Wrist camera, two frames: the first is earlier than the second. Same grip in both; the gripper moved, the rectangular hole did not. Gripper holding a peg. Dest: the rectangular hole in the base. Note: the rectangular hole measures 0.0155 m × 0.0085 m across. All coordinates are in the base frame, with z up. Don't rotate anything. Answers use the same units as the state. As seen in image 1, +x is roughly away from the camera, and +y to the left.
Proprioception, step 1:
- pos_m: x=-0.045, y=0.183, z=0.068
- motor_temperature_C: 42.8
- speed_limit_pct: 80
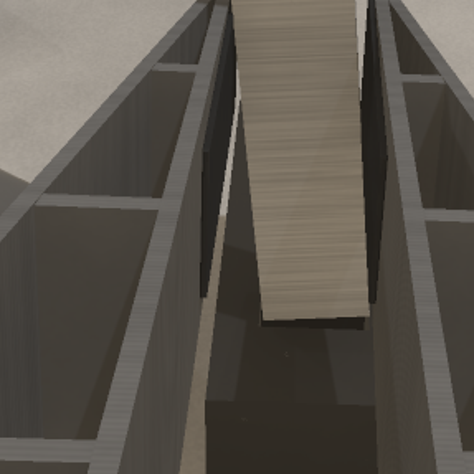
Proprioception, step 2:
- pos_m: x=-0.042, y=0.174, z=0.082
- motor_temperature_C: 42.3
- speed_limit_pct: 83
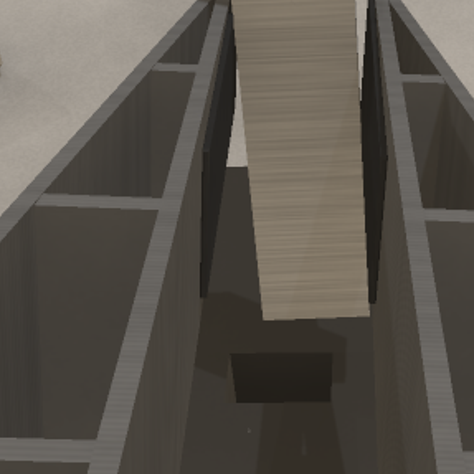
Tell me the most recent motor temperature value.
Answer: 42.3 C
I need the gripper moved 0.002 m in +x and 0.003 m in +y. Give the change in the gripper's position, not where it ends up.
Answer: x=0.002, y=0.003, z=0.000
